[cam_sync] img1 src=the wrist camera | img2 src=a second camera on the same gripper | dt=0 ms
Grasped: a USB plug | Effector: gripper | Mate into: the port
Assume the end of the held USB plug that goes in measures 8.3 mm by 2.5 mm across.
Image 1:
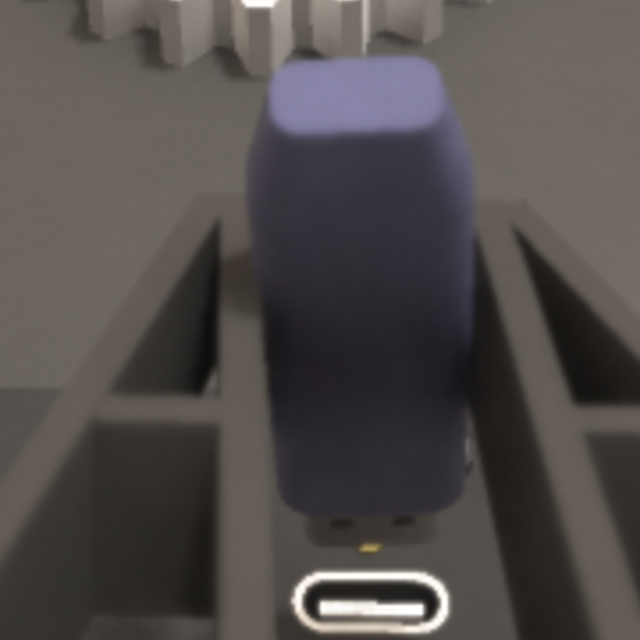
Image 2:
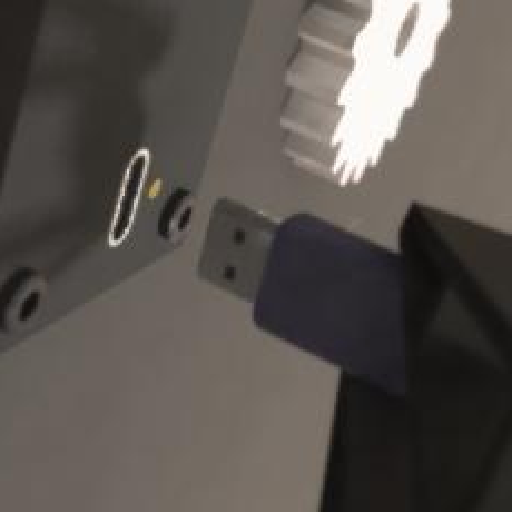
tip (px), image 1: (372, 528)
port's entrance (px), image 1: (371, 602)
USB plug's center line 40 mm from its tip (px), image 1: (356, 108)
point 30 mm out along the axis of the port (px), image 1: (375, 306)
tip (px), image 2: (210, 236)
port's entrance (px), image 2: (128, 198)
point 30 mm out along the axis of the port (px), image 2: (424, 332)
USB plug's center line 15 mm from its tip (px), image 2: (356, 304)
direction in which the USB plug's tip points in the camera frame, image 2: [-0.87, -0.34, 0.35]
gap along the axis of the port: 8.9 mm
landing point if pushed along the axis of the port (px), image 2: (127, 198)
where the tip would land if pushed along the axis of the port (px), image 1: (371, 606)
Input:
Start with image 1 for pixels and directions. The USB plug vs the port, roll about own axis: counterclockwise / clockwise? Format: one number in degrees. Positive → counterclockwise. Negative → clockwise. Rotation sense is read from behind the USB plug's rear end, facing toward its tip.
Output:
2
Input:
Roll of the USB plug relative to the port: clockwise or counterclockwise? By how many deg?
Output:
counterclockwise, 2 deg
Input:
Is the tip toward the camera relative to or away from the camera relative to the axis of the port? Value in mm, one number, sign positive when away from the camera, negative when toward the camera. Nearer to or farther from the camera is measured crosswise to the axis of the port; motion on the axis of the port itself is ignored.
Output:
-0.3
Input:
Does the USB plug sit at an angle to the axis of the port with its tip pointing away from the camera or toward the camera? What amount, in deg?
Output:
away, 5 deg
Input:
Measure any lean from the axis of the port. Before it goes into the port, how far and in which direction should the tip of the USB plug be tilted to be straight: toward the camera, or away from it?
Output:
5° toward the camera
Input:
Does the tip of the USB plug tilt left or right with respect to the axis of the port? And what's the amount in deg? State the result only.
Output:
right, 1 deg
